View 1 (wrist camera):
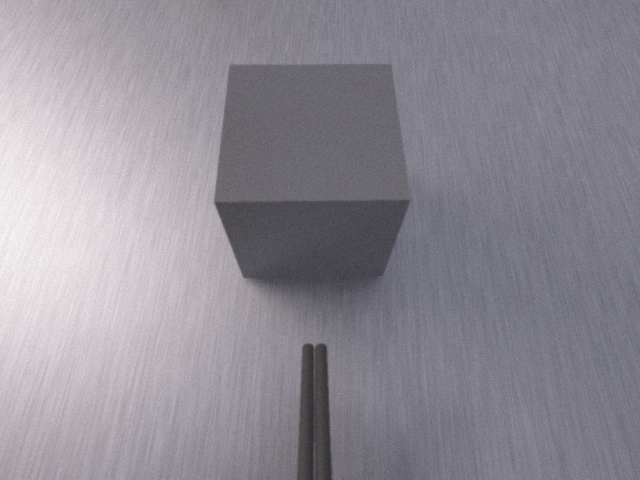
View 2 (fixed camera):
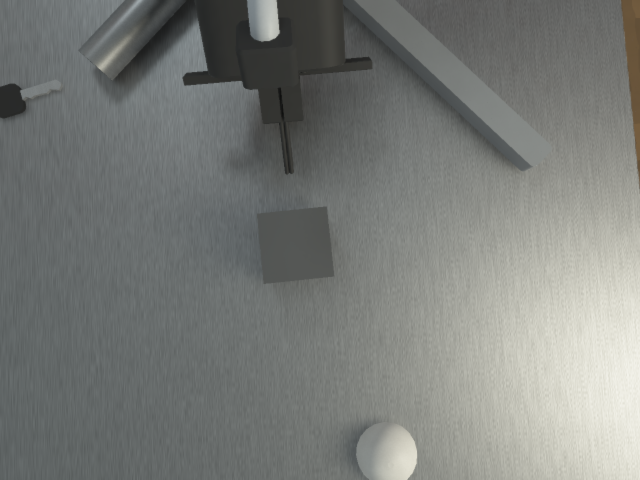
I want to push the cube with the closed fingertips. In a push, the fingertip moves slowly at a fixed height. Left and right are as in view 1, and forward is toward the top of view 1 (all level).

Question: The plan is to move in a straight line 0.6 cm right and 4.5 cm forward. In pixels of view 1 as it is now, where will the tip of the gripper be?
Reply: (334, 223)

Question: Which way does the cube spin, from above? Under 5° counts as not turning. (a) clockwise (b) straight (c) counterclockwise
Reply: c
